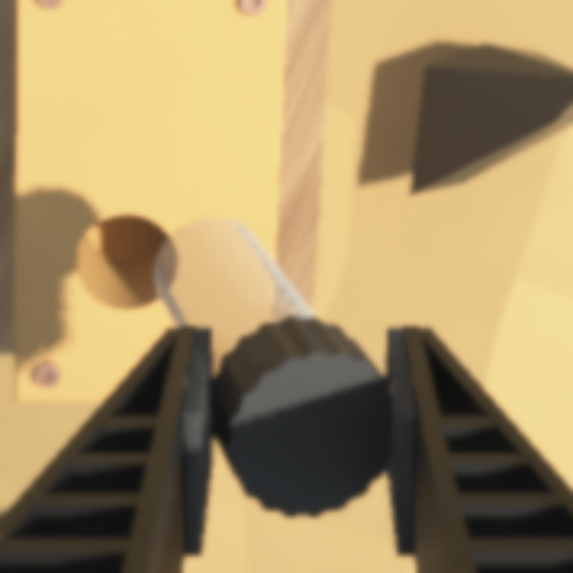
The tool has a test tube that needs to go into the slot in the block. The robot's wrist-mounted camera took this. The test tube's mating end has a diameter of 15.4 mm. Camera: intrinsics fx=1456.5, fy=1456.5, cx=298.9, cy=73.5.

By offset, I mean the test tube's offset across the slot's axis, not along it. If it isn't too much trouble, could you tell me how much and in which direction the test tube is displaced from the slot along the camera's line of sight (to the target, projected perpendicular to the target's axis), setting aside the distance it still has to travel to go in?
14 mm toward the camera
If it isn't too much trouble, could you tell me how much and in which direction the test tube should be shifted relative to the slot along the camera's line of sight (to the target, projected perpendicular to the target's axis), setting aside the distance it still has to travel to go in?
14 mm away from the camera
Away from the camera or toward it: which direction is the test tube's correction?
Away from the camera.
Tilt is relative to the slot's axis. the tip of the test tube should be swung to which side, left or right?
right
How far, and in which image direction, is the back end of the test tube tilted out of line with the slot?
12° to the right
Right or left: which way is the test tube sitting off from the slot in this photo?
right
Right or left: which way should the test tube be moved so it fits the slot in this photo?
left
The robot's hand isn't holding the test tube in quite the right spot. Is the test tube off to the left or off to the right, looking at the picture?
It's off to the right.
